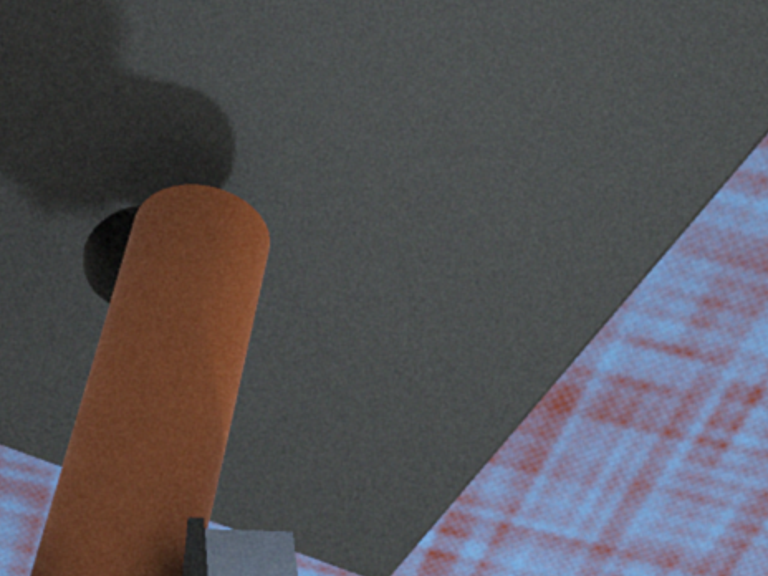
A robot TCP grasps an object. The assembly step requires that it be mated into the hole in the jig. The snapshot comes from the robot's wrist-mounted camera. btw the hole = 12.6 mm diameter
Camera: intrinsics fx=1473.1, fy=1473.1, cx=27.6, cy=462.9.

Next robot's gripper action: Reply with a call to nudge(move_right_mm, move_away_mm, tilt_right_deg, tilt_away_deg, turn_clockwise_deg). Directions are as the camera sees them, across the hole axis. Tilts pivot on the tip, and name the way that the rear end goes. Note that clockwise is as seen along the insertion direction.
nudge(-5.3, 8.2, 13, -14, 0)
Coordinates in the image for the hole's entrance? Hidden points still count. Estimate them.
(145, 260)
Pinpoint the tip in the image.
(201, 235)
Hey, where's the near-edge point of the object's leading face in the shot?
(196, 184)
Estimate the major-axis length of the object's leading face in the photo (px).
137 px
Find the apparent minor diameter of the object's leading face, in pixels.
95 px
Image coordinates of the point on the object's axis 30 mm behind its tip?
(131, 506)
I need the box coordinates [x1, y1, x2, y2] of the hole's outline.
[82, 204, 209, 312]
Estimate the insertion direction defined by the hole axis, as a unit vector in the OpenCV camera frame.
[0.05, -0.65, 0.76]
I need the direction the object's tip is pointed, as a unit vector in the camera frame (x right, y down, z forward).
[0.25, -0.80, 0.55]
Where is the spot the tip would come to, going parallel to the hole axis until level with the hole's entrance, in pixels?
(197, 183)
